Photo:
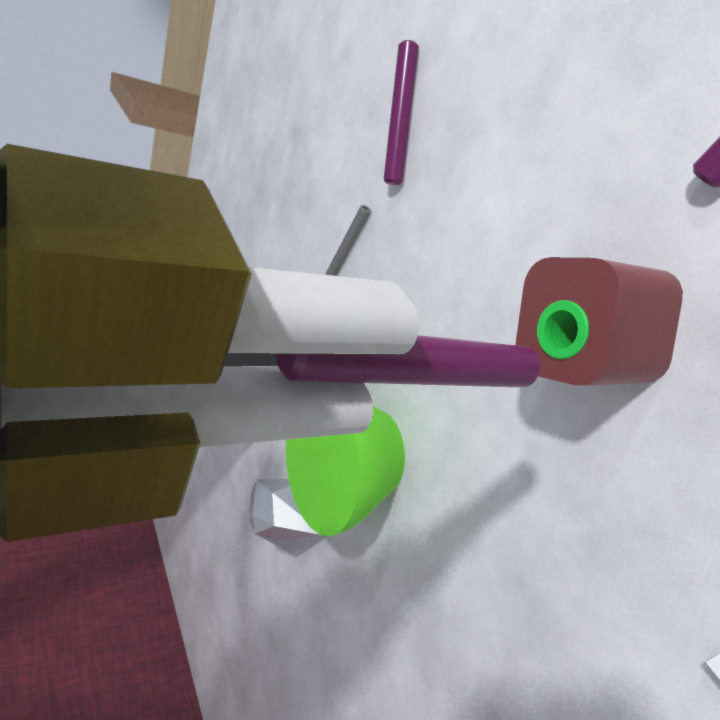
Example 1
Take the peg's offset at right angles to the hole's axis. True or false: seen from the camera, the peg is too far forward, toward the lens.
True

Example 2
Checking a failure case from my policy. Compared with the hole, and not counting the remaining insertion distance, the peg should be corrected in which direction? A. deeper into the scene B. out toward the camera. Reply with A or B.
A

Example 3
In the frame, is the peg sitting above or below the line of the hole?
Below

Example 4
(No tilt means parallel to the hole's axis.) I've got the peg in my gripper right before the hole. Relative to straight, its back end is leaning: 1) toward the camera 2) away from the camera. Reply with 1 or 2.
1

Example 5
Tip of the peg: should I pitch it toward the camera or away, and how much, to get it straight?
Toward, 3°

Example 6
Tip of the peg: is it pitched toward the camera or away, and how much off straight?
Away, 3°

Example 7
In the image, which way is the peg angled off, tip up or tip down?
Tip down

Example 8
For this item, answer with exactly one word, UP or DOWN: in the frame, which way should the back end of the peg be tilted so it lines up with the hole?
DOWN

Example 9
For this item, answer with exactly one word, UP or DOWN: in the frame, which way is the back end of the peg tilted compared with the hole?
UP
